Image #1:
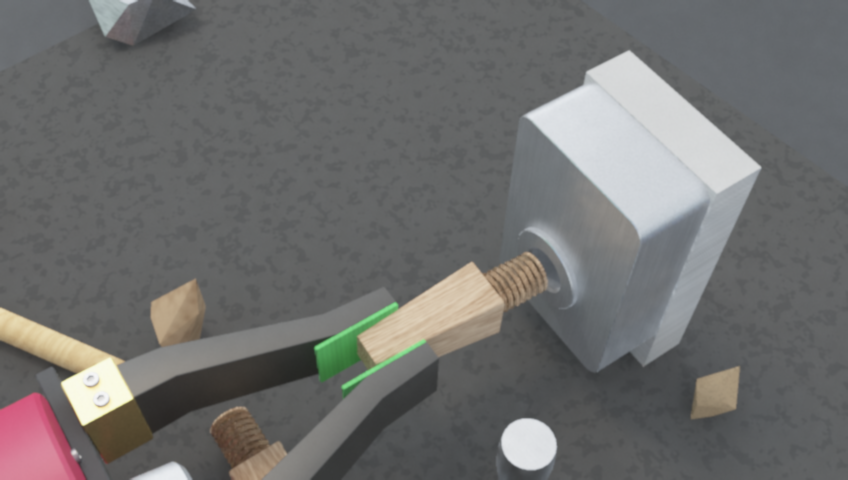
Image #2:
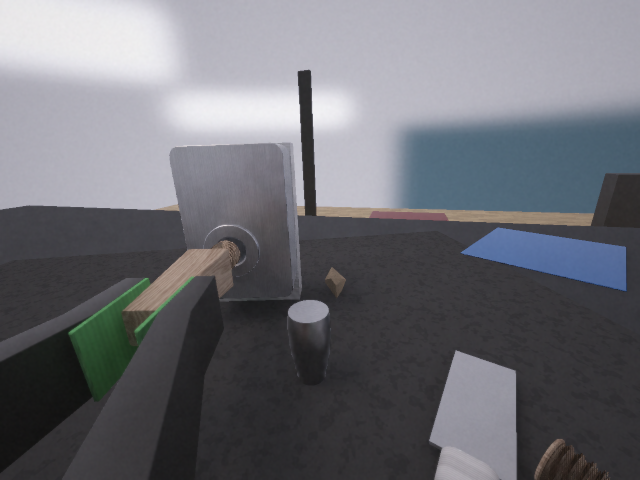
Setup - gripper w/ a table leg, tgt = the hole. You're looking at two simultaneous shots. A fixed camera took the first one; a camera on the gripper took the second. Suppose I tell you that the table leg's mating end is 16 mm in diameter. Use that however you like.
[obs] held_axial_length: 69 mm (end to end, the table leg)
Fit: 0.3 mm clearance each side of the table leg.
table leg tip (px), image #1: (535, 271)
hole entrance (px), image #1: (543, 270)
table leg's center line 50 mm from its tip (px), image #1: (416, 333)
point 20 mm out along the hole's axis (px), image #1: (499, 295)
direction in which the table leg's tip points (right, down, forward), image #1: [0.85, -0.41, 0.34]
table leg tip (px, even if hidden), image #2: (227, 253)
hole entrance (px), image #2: (231, 251)
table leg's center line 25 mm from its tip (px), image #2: (207, 271)
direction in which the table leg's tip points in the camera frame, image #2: [0.03, -0.28, 0.96]
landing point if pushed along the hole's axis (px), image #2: (229, 251)
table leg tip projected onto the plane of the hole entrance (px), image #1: (542, 267)
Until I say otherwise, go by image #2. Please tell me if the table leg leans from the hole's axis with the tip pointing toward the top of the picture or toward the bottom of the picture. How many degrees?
down, 1°
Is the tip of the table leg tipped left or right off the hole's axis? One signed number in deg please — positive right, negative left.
2
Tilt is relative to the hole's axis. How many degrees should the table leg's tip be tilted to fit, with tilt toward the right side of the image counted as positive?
-2°
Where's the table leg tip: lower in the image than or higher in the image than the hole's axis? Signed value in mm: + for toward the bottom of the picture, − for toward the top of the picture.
-0.2
